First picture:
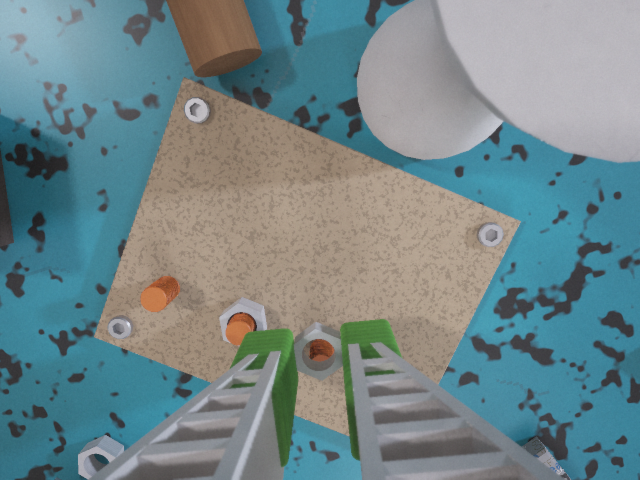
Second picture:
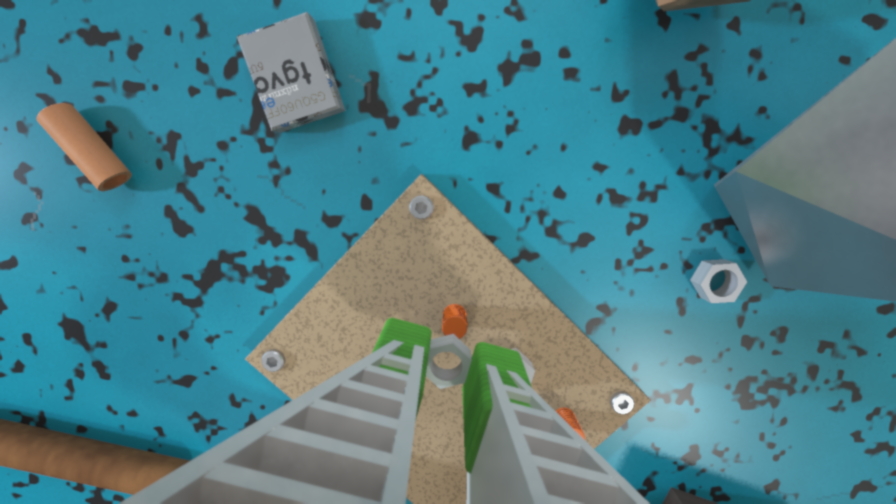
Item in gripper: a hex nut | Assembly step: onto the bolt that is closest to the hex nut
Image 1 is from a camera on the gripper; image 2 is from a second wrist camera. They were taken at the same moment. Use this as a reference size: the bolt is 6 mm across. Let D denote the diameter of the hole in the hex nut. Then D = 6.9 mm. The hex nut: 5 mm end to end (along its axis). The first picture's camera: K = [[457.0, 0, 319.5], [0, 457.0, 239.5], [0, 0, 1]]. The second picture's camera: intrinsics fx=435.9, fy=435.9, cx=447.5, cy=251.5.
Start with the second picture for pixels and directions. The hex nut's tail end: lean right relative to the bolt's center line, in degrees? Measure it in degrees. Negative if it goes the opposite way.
-1
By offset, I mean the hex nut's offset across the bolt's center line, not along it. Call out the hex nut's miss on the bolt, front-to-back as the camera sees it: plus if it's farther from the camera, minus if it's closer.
+5.6 mm
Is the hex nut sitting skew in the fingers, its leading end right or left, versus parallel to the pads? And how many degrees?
0°
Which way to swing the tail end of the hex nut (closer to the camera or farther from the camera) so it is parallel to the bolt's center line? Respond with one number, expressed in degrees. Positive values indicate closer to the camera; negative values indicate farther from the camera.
3
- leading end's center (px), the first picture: (319, 346)
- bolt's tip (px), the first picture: (321, 366)
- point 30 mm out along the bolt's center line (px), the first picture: (319, 453)
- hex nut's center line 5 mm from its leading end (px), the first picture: (318, 354)
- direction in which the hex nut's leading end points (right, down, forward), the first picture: [0.02, -0.13, 0.99]
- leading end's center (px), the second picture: (447, 355)
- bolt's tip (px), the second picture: (454, 328)
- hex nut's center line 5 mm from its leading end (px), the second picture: (446, 366)
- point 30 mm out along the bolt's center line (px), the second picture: (454, 394)
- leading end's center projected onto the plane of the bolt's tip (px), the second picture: (447, 351)
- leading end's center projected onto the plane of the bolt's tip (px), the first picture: (319, 341)
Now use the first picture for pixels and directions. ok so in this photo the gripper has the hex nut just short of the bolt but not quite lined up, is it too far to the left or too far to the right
too far to the left
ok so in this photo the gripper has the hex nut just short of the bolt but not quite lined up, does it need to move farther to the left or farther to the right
farther to the right
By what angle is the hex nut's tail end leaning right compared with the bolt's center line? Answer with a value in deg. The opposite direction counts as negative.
0
